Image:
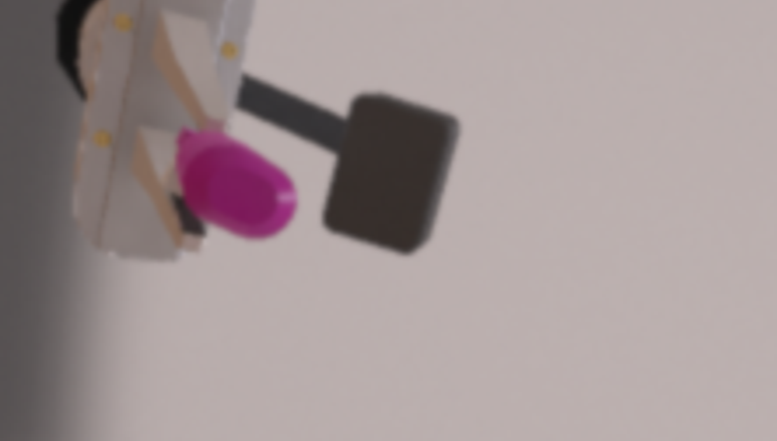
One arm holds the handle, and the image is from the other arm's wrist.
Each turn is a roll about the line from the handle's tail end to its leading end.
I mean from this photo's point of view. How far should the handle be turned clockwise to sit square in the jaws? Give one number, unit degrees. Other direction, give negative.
-15
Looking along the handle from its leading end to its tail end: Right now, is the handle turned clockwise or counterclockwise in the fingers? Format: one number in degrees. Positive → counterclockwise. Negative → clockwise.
-15
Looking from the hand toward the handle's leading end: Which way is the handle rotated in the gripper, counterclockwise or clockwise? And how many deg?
counterclockwise, 15°
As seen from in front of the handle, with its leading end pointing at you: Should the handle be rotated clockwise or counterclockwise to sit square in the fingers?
counterclockwise
